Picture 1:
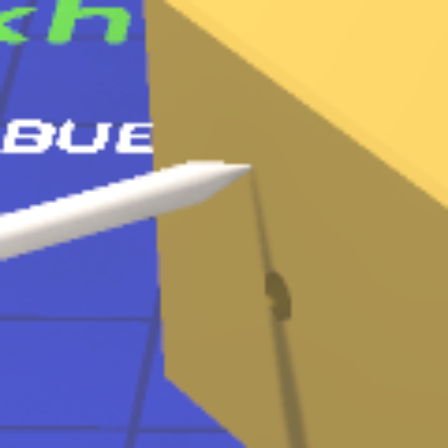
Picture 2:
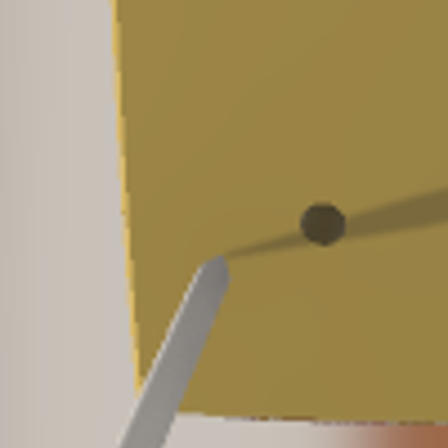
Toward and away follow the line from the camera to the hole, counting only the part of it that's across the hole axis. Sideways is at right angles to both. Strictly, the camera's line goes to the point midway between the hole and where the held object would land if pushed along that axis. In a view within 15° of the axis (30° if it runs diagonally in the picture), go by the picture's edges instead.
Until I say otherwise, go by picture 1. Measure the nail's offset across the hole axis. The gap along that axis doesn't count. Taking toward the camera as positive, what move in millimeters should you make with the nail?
-2.0 mm
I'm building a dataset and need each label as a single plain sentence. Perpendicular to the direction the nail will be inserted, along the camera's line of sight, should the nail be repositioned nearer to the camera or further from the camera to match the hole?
It should be repositioned further from the camera.
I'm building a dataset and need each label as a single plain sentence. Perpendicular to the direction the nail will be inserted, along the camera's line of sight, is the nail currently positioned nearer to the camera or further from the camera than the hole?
It is positioned nearer to the camera.
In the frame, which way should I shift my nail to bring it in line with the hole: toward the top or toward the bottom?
bottom
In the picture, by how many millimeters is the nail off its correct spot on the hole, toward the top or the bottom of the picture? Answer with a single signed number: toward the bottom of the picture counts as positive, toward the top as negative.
-11.5 mm
